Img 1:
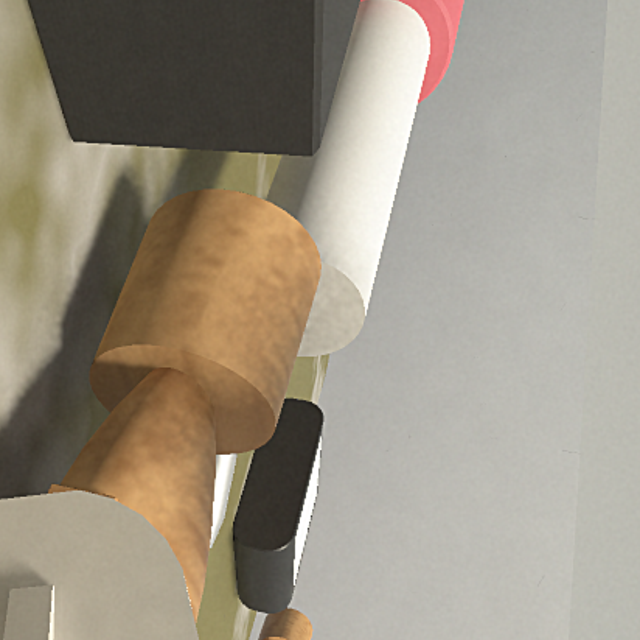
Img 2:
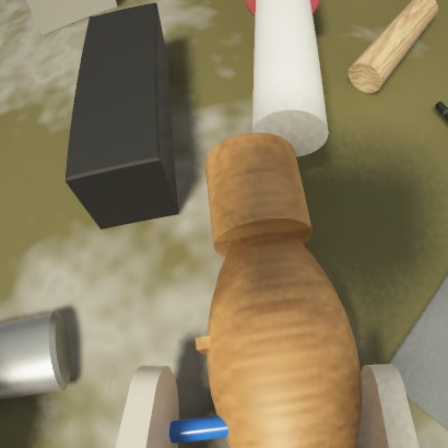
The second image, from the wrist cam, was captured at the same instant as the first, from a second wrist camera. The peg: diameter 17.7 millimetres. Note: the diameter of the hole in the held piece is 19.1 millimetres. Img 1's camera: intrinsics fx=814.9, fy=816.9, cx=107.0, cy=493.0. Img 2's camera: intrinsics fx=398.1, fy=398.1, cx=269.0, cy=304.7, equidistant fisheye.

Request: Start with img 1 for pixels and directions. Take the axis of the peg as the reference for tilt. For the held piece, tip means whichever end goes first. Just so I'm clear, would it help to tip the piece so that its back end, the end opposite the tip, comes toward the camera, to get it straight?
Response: Yes
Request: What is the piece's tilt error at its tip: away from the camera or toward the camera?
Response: The tip is off by 9° toward the camera.
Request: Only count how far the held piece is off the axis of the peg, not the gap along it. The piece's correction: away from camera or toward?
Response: Away from the camera.
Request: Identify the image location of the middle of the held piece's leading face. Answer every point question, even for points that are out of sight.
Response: (232,255)
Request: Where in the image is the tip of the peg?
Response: (296,309)
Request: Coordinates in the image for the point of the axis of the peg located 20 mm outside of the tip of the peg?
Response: (261,424)
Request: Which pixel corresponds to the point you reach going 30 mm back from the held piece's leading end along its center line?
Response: (160,461)
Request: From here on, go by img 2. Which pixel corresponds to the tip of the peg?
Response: (290,135)
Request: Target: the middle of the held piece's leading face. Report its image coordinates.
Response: (250,160)
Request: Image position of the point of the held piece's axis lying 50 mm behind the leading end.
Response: (283,364)
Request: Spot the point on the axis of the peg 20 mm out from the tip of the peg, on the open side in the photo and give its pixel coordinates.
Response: (293,208)
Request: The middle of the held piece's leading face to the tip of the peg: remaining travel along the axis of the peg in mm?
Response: 1.7 mm
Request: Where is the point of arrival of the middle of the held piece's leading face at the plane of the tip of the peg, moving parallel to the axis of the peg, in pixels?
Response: (250,154)
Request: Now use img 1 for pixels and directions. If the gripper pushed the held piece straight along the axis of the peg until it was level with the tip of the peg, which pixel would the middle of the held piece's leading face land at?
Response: (235,246)
